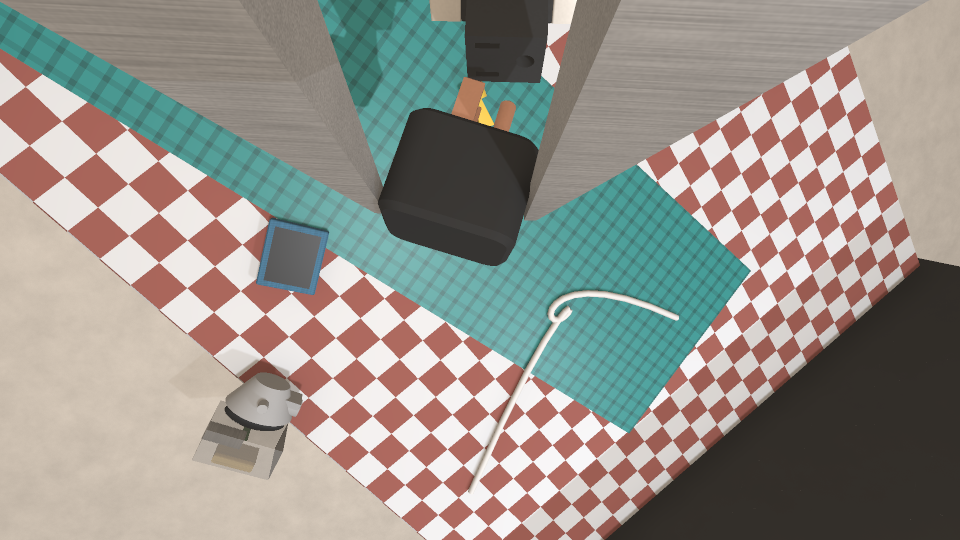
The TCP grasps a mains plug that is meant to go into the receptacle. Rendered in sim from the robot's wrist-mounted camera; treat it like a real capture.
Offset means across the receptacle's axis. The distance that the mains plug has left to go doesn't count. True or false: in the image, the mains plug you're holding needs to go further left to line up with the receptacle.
False
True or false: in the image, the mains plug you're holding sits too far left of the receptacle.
True
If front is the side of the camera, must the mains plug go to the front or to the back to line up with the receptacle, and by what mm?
To the front, 4.5 mm.
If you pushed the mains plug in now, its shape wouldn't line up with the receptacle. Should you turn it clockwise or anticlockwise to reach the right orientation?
Turn it anticlockwise.
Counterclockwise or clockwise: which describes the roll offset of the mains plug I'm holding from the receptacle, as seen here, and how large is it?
Clockwise, 6°.
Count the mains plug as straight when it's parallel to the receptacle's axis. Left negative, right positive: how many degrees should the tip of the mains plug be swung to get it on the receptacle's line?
-14°
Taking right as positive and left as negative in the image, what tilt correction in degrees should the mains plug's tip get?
-14°
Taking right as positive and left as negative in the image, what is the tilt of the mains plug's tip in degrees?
14°
